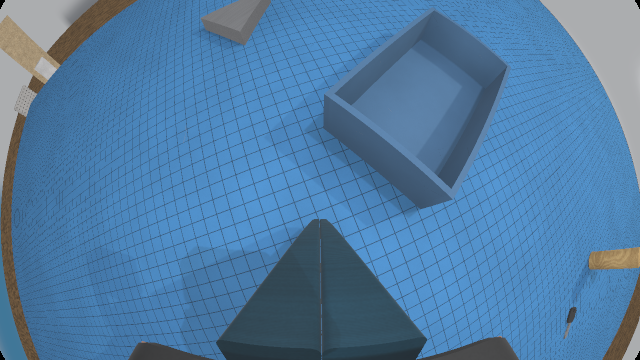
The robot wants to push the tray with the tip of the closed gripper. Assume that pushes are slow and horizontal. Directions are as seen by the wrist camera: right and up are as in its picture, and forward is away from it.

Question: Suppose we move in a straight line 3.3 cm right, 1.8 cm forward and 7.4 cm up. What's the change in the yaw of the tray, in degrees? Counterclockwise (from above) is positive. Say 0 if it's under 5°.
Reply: -10
